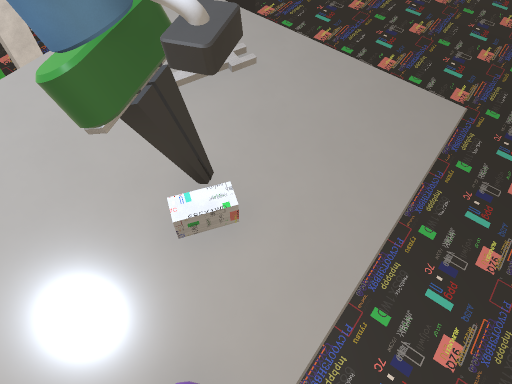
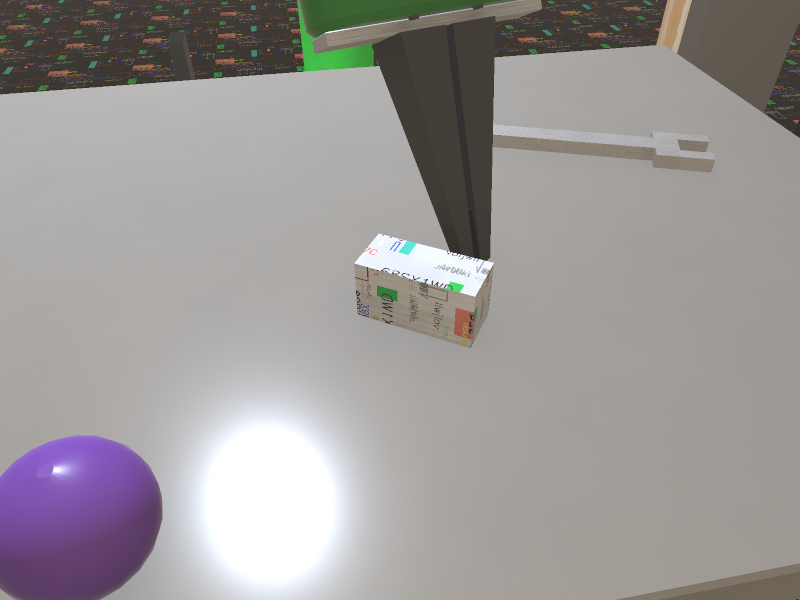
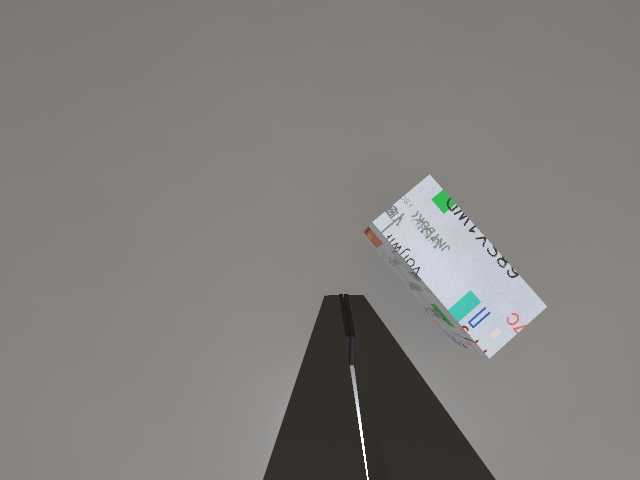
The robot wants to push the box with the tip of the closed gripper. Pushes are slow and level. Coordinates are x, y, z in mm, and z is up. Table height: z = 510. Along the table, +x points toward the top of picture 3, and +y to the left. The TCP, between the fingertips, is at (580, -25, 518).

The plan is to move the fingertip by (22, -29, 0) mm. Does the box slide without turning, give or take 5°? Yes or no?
No

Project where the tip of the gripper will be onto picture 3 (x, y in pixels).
(411, 251)

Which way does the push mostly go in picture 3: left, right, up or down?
right

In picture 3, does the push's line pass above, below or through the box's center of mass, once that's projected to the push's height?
Above it

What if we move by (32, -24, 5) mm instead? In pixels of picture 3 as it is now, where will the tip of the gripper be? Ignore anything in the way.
(401, 227)

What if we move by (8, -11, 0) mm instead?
(370, 286)

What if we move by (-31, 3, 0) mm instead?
(336, 383)
